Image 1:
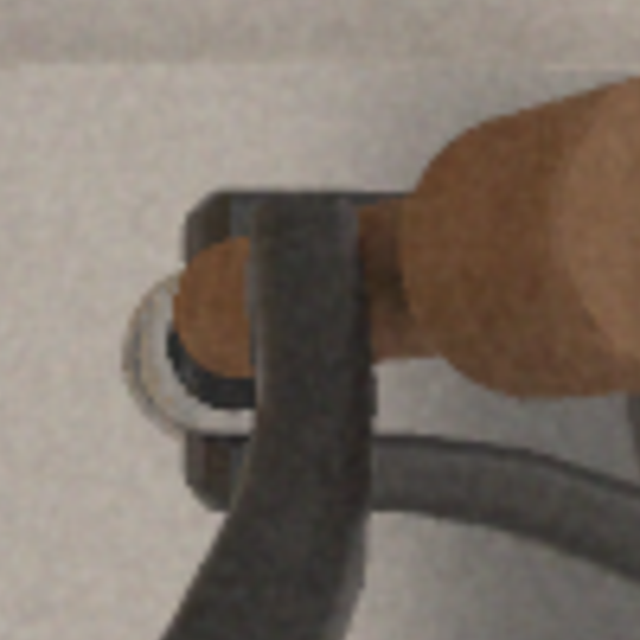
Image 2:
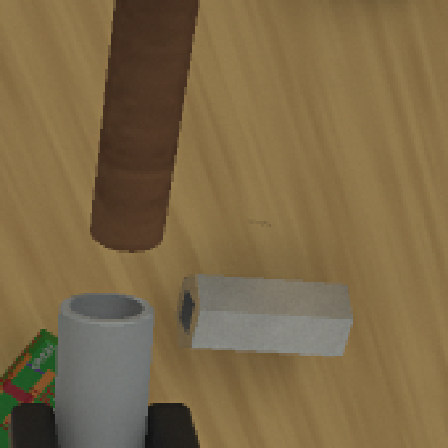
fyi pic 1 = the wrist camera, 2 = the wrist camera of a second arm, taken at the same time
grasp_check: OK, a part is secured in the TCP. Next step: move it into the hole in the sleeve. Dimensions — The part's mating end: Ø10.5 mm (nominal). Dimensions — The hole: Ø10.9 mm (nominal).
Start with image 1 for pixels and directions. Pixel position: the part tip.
(239,309)

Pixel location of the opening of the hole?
(234,343)

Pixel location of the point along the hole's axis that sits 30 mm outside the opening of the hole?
(255,330)

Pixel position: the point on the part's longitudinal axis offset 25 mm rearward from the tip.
(354,288)

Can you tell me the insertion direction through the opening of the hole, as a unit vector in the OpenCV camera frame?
[0.03, 0.06, 1.00]

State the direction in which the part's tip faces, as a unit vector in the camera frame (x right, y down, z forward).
[-0.24, 0.07, 0.97]

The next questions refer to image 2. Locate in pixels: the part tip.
(126,232)

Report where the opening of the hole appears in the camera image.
(106,306)

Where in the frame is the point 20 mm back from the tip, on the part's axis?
(143,103)

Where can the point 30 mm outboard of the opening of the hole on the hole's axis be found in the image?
(118,99)

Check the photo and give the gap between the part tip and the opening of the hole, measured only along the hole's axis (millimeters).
11.1

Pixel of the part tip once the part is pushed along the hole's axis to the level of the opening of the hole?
(122,306)

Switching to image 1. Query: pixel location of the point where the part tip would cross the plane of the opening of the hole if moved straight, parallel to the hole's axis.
(232,314)

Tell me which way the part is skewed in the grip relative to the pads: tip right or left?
Left

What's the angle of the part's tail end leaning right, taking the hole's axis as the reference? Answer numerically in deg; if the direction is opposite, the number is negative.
16

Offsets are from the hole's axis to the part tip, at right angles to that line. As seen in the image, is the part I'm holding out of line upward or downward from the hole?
upward
